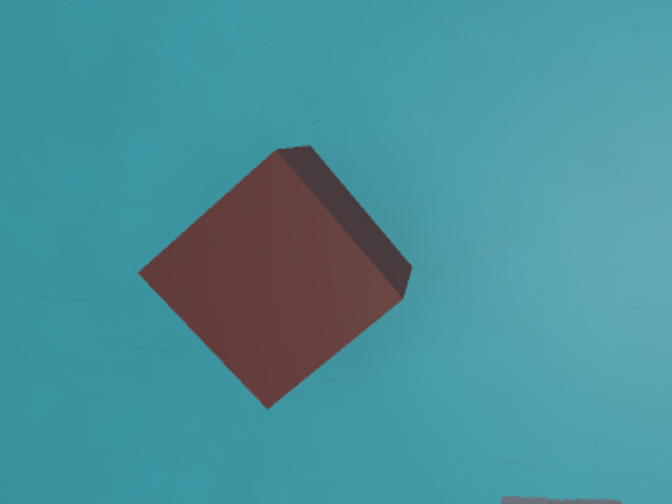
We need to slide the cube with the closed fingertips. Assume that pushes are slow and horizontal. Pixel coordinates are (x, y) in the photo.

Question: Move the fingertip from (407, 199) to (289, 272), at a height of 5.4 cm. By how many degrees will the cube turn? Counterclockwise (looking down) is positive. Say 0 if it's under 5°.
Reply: 0
